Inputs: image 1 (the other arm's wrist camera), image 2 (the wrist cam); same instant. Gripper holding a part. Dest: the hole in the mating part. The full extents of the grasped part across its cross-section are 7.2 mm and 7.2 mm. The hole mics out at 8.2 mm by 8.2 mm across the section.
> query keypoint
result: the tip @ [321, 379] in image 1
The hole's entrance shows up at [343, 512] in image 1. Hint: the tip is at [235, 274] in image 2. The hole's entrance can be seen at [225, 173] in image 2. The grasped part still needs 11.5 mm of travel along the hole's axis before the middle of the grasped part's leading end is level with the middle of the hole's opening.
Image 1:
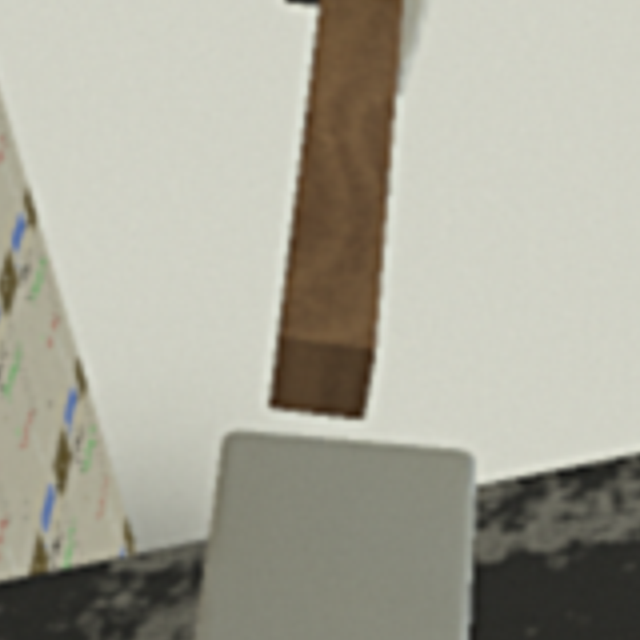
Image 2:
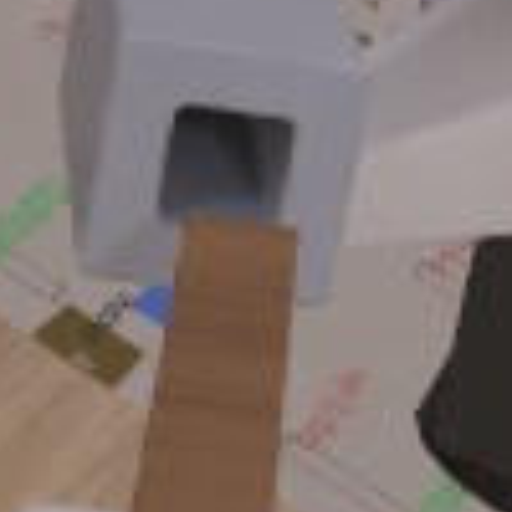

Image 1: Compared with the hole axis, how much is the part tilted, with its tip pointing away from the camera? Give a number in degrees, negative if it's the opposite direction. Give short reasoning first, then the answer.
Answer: Tip at [321, 379]
30 mm back along its center line: [347, 130]
If it were straight, that would be at [351, 91]
The difference has a component of 36.5 px away from the camera
At about 8.68 px/mm, that's 36.5 / 8.68 = 4.2 mm
Its tail end leans asin(4.2 / 30) = 8° that way, so its tip points towards the camera
=> -8

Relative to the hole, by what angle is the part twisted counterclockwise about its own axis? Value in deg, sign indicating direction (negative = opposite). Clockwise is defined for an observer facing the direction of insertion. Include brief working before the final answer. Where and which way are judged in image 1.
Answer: Across its tip, its midline runs from [272, 373] to [370, 386]
Matched to the hole, that would run from [272, 375] to [371, 383]
So it's rolled about 3° counterclockwise
=> 3

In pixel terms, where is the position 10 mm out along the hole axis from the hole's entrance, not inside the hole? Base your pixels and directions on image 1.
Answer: [353, 399]

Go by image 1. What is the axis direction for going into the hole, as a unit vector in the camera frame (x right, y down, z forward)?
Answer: [-0.04, 0.70, -0.72]

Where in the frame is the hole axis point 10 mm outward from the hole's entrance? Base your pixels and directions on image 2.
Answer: [239, 229]

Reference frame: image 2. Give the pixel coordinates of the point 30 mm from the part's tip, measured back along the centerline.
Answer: [207, 476]

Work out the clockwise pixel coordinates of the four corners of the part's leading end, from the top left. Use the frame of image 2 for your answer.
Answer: [186, 212], [300, 228], [284, 336], [171, 320]

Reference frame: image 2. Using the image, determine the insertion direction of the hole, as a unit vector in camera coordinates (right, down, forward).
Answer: [-0.13, -0.18, 0.97]

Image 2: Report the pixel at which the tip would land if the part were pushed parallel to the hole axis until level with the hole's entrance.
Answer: [220, 208]

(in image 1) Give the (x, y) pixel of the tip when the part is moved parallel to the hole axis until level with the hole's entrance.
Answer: [308, 508]
